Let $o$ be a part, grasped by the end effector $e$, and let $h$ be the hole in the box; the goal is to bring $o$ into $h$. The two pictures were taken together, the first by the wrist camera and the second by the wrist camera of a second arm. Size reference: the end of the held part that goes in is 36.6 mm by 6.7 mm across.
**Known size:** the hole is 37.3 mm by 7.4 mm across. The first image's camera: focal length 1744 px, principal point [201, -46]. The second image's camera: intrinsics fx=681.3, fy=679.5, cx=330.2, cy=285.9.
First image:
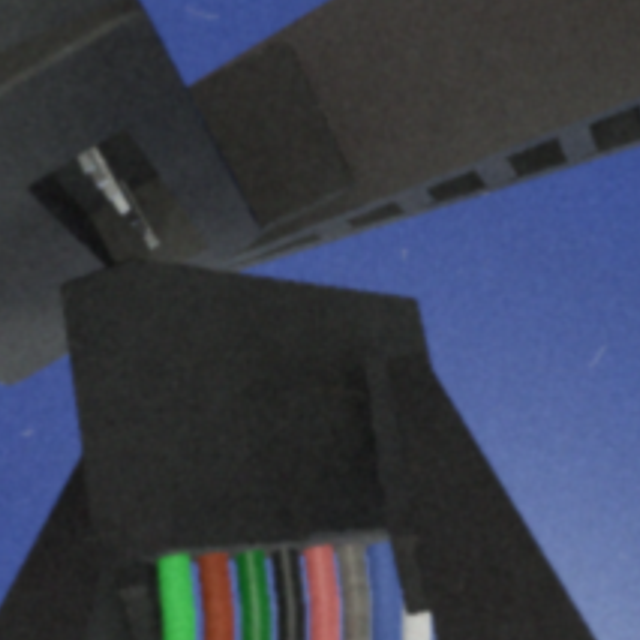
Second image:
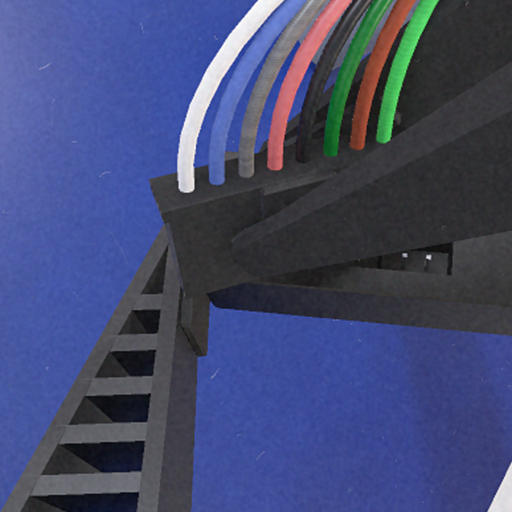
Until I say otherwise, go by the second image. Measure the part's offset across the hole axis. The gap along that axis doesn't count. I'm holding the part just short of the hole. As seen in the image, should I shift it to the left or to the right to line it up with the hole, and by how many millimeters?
To the right, 9 mm

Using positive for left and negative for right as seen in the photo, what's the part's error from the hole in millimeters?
+9 mm

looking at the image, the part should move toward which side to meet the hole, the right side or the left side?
the right side

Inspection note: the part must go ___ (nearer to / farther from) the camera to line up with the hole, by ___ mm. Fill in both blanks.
Farther from, 3 mm

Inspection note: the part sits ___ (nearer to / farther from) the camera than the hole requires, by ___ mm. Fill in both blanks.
Nearer to, 3 mm

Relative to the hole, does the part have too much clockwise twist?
No.

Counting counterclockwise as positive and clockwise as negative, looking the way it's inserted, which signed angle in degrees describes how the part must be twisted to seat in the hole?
-29°

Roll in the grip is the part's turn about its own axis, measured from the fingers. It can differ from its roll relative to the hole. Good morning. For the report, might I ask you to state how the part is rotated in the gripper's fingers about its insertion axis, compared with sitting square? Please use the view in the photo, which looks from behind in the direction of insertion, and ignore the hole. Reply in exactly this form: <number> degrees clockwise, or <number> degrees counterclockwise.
29 degrees counterclockwise

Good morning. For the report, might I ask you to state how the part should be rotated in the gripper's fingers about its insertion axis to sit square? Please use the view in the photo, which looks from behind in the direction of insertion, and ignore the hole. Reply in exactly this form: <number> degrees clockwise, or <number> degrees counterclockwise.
29 degrees clockwise

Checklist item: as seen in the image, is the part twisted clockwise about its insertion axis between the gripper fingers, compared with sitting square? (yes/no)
No

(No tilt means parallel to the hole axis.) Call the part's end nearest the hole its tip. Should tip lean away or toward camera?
away

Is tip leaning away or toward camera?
toward

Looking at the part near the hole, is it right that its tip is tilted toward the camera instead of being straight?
Yes

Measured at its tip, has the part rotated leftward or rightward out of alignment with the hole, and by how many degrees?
Leftward, 6°

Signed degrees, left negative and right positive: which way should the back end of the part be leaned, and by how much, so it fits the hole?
-6°

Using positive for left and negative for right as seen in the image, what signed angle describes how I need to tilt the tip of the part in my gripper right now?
-6°
